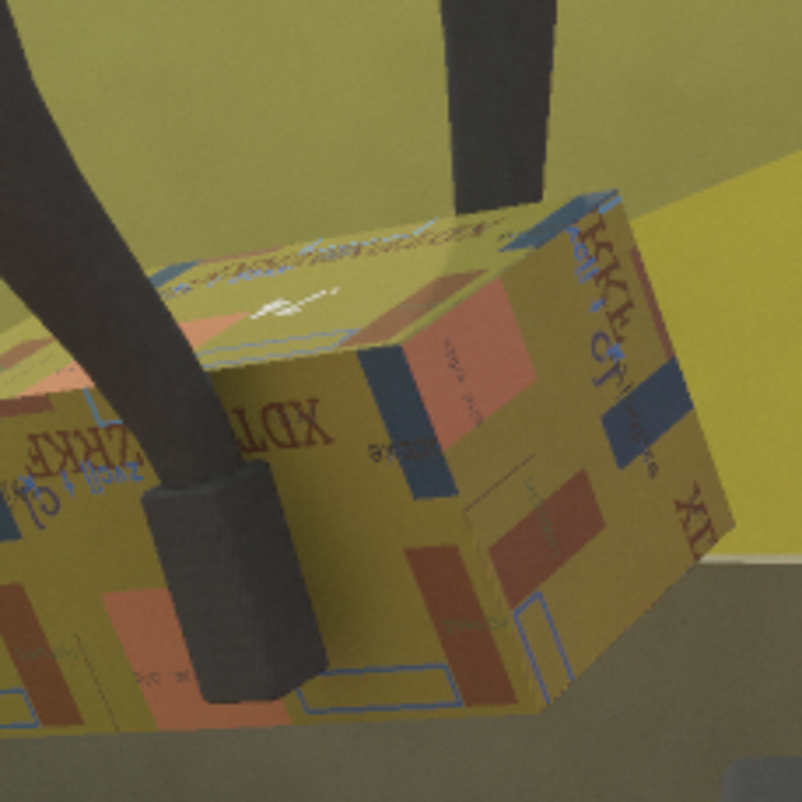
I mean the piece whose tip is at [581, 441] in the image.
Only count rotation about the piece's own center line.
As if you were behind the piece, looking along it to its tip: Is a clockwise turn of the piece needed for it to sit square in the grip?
No
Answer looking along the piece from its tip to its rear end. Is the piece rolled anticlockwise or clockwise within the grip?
Anticlockwise
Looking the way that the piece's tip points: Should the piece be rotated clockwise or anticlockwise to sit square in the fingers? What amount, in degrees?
Anticlockwise, 7 degrees
